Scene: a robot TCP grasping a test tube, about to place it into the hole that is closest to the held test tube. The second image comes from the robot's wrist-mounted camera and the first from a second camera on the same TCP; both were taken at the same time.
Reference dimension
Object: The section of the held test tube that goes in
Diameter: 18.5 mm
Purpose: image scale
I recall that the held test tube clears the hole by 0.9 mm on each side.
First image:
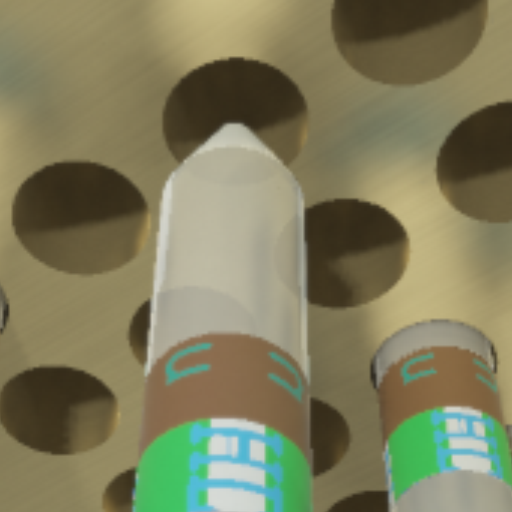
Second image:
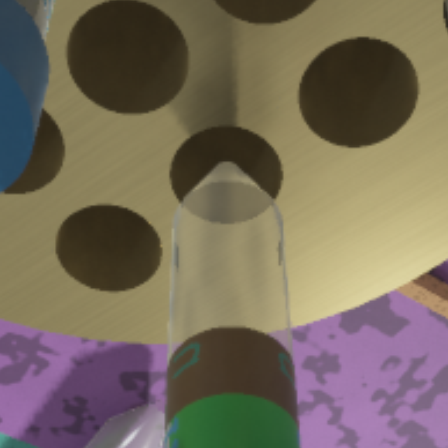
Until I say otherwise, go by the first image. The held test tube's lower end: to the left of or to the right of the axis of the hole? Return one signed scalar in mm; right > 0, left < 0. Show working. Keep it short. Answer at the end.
Tip at (234,137), hole at (235,124)
Gap along the axis ≈ 1.1 mm
Pushed straight in, it lands at (234,133)
Its miss has a component of 0.9 px left
Scale that way ≈ 7.26 px/mm
Offset = 0.9 / 7.26 = 0.1 mm
=> -0.1

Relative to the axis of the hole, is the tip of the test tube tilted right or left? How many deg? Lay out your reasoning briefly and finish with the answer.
Tip at (234,137)
50 mm back along its center line: (227,379)
If it were straight, that would be at (236,382)
The difference has a component of 9.6 px left
At about 8.8 px/mm, that's 9.6 / 8.8 = 1.1 mm
Its back end leans asin(1.1 / 50) = 1° that way, so its tip points right
=> 1° right
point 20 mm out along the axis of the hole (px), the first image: (236,210)
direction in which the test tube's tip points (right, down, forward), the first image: [0.03, -0.71, 0.70]
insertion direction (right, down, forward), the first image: [0.01, -0.72, 0.69]
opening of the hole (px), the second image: (226,176)
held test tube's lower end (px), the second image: (226,172)
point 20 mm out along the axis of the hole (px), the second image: (224,242)
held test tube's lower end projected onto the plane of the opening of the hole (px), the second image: (226,169)

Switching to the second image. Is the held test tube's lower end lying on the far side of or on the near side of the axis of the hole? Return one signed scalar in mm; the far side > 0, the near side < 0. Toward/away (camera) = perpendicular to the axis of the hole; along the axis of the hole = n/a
-1.4

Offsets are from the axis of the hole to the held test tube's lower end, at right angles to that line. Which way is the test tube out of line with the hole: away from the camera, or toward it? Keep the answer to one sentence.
It is out of line toward the camera.
